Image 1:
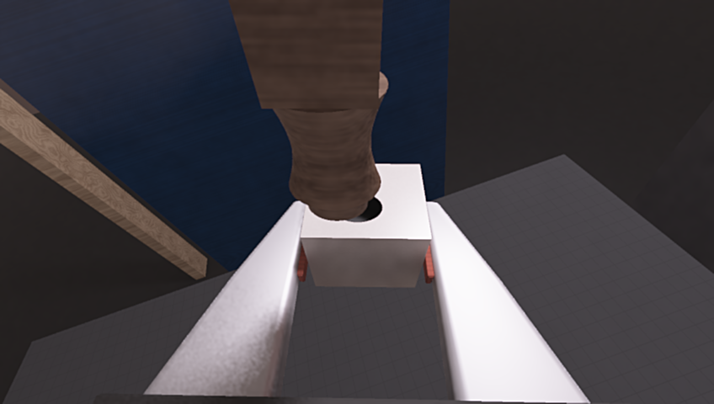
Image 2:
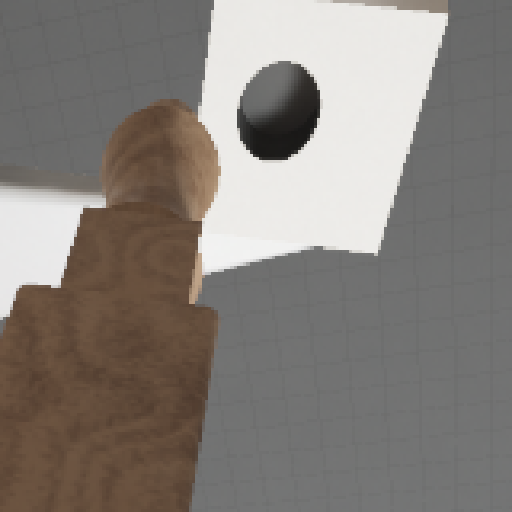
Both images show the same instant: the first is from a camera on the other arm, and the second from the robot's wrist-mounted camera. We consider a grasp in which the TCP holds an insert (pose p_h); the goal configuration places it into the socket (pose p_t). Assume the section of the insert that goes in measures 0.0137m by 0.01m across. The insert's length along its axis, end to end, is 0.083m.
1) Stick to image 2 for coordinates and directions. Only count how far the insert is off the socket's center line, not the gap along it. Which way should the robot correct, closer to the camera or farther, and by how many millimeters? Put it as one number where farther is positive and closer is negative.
+3.6 mm
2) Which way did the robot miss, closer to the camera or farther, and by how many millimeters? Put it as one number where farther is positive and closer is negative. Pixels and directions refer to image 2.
-3.6 mm
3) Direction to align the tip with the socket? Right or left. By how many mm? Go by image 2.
Right, 14.5 mm
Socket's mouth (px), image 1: [357, 207]
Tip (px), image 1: [337, 204]
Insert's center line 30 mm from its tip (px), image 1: [323, 74]
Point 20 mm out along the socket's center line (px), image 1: [356, 157]
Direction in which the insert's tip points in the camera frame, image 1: [0.01, 0.62, 0.78]
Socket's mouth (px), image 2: [278, 113]
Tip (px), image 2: [167, 144]
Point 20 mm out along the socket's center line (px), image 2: [268, 189]
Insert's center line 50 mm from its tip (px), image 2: [108, 392]
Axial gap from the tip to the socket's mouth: 18.6 mm
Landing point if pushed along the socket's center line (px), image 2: [183, 76]
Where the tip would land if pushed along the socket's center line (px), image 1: [342, 246]
